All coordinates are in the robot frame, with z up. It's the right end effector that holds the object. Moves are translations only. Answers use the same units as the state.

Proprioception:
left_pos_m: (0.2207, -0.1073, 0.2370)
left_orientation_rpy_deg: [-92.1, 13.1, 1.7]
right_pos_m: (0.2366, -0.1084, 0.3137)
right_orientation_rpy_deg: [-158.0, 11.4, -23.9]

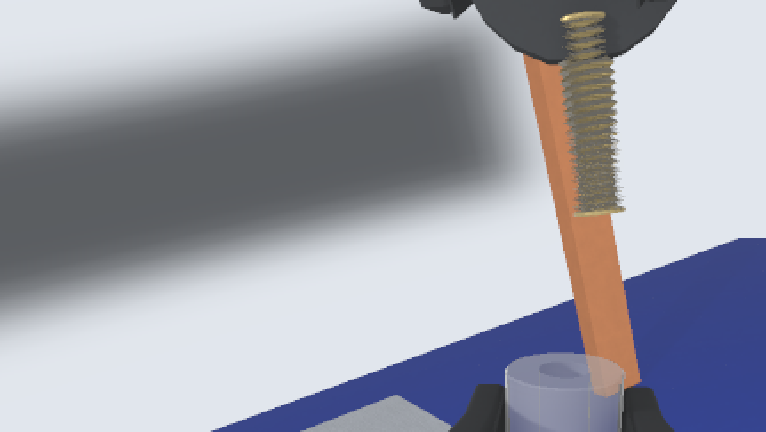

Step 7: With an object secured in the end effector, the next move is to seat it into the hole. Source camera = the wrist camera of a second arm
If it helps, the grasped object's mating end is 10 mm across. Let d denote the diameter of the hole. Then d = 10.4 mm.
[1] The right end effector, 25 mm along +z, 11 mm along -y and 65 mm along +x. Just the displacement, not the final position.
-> (0.0650, -0.0110, 0.0250)
